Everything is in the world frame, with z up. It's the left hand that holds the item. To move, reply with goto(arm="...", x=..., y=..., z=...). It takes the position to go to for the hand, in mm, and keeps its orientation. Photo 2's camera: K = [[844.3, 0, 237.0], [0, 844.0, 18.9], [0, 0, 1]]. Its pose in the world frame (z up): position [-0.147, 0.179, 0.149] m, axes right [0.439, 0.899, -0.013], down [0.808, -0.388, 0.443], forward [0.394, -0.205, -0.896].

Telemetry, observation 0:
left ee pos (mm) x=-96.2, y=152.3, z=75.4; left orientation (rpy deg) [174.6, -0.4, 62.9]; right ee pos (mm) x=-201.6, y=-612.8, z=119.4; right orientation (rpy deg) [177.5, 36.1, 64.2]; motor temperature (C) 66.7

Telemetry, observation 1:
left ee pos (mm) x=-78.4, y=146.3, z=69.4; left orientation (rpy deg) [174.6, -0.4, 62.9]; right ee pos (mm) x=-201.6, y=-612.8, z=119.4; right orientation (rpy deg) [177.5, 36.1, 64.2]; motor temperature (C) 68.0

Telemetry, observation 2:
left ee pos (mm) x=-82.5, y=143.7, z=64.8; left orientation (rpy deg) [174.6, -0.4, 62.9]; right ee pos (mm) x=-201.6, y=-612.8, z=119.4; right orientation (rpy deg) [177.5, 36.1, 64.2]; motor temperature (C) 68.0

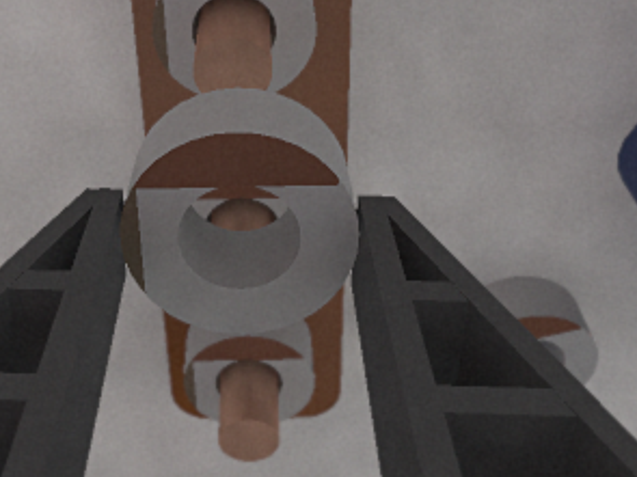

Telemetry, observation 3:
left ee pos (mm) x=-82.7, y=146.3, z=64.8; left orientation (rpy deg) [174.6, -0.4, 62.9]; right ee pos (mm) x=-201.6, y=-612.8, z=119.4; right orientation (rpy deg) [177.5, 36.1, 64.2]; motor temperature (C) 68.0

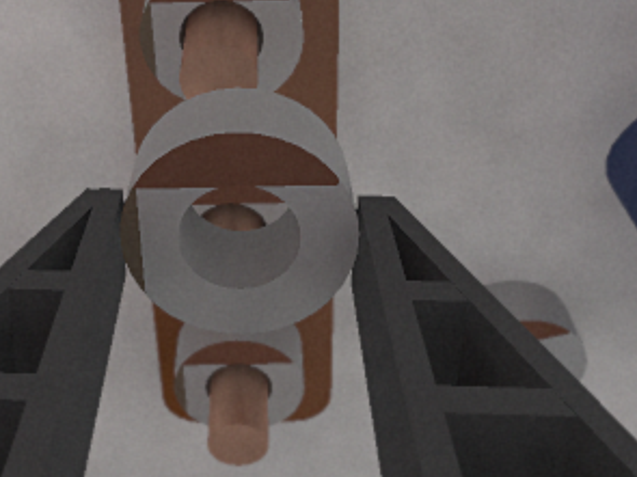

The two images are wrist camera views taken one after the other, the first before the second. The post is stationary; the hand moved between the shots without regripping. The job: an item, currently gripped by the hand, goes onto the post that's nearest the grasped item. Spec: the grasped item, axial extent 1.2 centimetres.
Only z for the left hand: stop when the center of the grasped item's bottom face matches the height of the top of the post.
goto(arm="left", x=-82.7, y=146.3, z=38.7)

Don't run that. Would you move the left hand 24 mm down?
goto(arm="left", x=-82.7, y=146.3, z=40.8)

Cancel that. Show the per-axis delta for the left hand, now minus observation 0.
x=13.5, y=-6.0, z=-10.6
